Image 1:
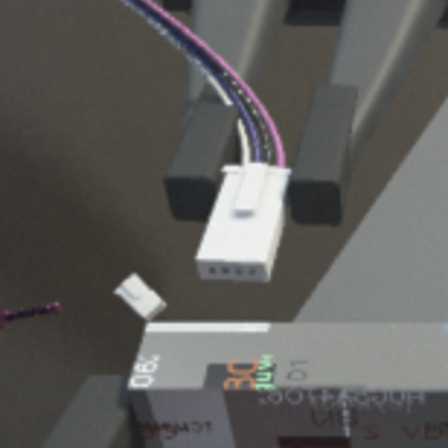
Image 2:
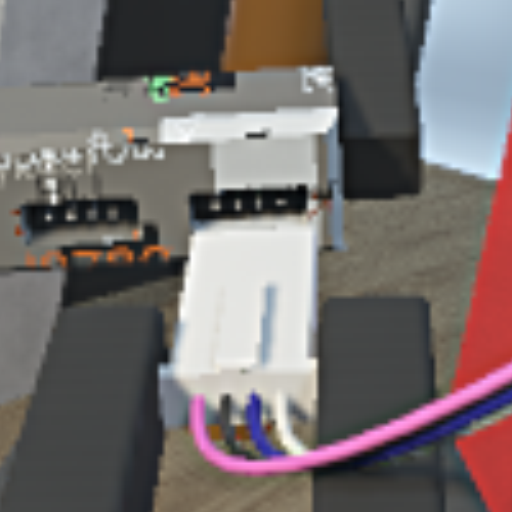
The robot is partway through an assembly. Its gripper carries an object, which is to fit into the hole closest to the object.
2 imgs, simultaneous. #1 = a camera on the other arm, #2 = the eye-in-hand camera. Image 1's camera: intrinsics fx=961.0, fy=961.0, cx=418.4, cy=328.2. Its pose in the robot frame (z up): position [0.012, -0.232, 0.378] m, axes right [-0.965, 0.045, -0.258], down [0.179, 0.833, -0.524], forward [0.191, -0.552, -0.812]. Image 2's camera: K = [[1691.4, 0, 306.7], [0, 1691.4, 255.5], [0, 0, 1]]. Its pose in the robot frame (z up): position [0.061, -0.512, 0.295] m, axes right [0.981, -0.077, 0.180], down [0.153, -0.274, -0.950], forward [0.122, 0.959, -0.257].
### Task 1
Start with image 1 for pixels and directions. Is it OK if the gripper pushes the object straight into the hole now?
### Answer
No. Tilt the object's tail end 3 degrees left, pivoting on its tip. Move the object 3 mm right and 4 mm away from the camera. Then guide it straight in.
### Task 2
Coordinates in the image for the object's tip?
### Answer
(231, 271)
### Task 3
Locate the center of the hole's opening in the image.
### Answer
(225, 361)
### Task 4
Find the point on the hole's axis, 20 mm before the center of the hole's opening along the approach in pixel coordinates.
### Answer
(242, 285)
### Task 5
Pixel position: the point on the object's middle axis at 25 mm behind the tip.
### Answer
(257, 189)
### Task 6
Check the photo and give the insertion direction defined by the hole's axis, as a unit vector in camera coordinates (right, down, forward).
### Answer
[-0.01, 0.69, -0.72]
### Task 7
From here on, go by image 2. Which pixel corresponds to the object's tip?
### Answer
(256, 249)
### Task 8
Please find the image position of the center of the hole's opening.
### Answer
(248, 211)
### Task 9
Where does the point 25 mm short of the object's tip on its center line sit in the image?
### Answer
(242, 375)
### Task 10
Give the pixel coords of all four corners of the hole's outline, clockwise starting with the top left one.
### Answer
(187, 192), (305, 185), (308, 229), (191, 236)
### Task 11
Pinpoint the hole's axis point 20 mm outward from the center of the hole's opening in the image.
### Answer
(249, 297)
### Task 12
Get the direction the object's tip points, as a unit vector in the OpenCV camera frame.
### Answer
[0.02, -0.47, 0.88]
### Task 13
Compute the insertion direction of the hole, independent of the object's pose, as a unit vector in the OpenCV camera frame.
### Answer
[-0.03, -0.48, 0.88]
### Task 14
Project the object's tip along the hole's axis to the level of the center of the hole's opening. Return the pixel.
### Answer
(254, 172)
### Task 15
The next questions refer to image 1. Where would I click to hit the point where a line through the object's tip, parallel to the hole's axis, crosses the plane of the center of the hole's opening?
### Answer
(215, 341)
